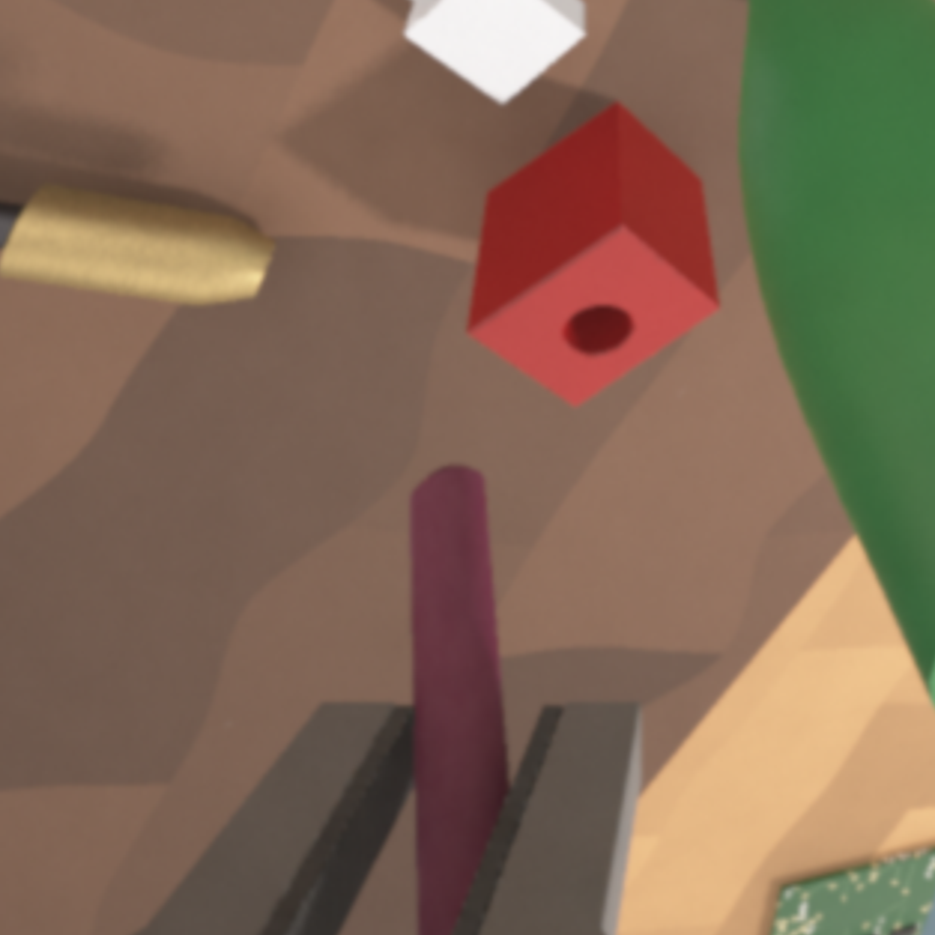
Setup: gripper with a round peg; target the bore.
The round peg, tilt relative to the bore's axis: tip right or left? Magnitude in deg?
left, 9.9°
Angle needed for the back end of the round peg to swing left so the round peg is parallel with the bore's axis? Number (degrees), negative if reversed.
9.9
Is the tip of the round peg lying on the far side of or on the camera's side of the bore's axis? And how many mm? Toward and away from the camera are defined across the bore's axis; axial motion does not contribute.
far side, 8.0 mm
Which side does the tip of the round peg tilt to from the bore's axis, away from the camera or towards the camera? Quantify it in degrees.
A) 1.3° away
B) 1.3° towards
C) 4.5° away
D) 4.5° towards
D
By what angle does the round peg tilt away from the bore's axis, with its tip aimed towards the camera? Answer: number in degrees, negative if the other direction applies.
4.5
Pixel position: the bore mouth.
[598, 330]
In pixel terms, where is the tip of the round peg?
[446, 478]
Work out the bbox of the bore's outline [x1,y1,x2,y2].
[563, 306, 632, 355]
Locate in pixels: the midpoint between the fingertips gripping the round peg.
[480, 742]
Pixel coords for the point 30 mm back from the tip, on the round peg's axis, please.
[460, 745]
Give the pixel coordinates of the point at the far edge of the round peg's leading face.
[446, 492]
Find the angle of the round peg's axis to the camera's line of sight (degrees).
58.4°
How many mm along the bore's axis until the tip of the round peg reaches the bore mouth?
15.5 mm
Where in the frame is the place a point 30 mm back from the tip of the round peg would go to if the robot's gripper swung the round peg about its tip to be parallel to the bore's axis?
[407, 747]
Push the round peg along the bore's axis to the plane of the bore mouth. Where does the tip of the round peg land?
[461, 379]
